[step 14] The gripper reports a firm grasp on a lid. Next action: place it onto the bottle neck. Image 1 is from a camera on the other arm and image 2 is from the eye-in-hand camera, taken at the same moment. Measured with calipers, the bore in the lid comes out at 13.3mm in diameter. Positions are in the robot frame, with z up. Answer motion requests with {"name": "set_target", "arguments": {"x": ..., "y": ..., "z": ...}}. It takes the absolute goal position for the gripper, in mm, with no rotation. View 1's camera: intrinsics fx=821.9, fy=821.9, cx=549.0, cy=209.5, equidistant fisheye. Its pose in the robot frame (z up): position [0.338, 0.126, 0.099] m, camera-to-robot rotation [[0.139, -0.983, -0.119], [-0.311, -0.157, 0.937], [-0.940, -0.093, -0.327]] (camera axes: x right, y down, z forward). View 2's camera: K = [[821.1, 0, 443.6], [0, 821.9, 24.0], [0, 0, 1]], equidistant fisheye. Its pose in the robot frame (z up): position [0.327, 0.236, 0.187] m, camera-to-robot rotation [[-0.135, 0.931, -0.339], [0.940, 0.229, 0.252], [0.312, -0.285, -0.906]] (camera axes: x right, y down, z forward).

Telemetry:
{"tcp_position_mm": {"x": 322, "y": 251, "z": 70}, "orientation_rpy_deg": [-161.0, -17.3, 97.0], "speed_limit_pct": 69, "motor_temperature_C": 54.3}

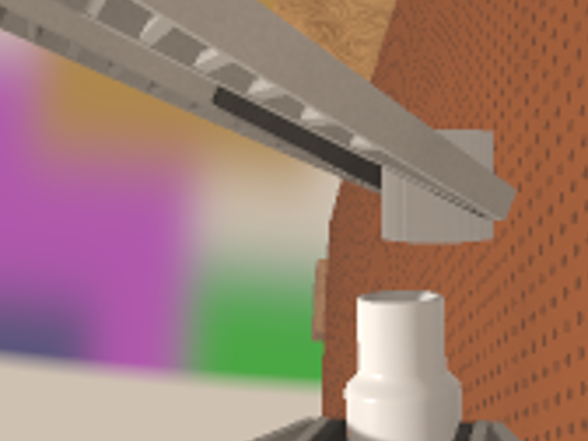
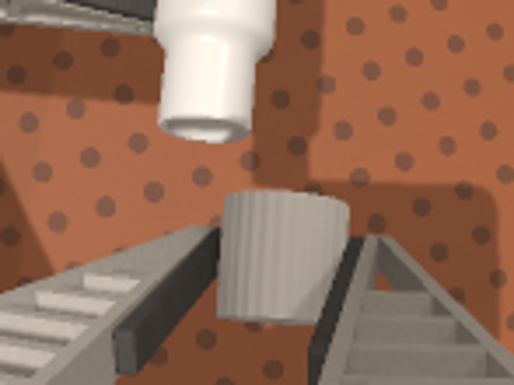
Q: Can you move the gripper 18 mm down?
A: {"name": "set_target", "arguments": {"x": 322, "y": 251, "z": 52}}
